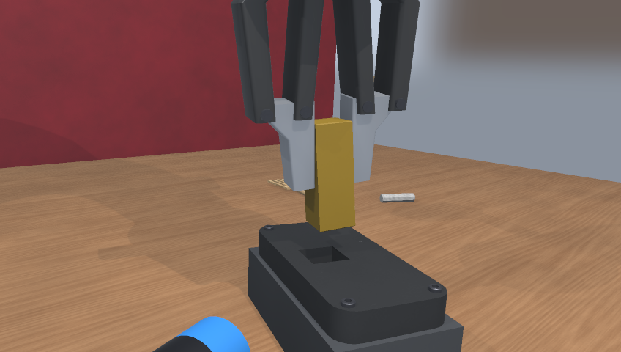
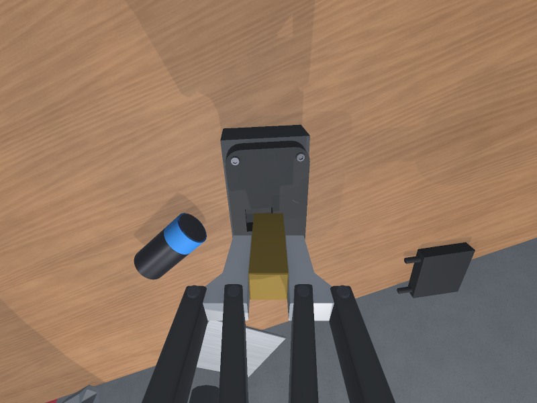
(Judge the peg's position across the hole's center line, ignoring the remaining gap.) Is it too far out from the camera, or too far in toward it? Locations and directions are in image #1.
Too far out from the camera, 5.9 mm.
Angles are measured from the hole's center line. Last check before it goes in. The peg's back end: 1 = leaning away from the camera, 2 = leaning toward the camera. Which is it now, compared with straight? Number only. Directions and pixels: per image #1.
2
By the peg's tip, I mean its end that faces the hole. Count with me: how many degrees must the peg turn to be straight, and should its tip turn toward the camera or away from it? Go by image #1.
2 degrees, toward the camera.
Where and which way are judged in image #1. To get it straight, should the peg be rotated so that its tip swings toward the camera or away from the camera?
Toward the camera
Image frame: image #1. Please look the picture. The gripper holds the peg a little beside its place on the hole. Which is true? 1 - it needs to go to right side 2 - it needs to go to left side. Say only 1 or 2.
2
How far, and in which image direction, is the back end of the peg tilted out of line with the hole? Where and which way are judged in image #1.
5° to the left
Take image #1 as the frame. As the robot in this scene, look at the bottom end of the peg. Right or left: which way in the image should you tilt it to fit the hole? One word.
left
